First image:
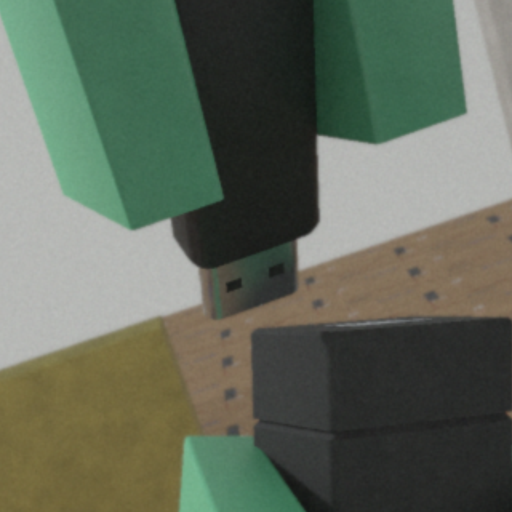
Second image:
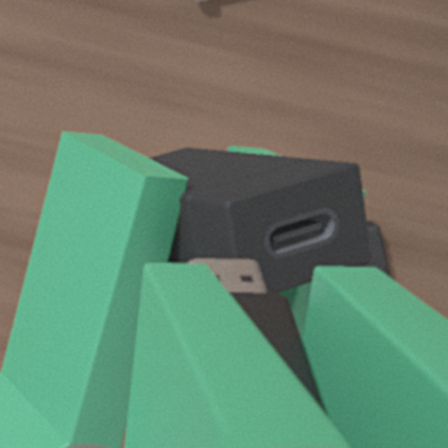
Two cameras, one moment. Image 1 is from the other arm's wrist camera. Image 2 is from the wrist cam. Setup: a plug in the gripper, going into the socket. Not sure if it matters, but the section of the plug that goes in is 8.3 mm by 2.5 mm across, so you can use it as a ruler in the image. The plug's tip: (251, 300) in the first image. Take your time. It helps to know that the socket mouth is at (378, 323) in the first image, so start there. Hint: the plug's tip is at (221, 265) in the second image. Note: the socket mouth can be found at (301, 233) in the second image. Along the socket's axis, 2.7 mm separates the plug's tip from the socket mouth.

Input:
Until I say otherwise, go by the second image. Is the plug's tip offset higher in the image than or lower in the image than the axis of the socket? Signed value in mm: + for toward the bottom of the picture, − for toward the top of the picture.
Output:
5.7

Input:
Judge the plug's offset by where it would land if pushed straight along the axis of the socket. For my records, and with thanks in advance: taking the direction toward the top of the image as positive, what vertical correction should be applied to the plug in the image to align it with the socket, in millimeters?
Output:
+5.7 mm

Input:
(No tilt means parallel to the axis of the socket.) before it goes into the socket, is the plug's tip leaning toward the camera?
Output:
no

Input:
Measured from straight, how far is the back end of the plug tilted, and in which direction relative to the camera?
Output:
7°, toward the camera

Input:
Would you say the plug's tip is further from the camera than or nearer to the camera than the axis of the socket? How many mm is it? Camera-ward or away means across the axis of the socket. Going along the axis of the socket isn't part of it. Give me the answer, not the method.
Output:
nearer, 11.2 mm

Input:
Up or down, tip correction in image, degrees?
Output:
Down 38°

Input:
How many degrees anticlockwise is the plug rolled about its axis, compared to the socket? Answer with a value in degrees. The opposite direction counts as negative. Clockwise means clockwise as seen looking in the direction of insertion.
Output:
-10

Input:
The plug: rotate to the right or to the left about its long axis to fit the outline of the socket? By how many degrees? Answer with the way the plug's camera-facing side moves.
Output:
left, 10 degrees
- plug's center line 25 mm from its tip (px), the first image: (228, 23)
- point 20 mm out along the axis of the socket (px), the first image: (375, 85)
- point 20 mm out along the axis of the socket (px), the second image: (424, 257)
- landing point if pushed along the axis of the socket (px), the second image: (208, 262)
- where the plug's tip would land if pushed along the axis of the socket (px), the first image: (252, 333)
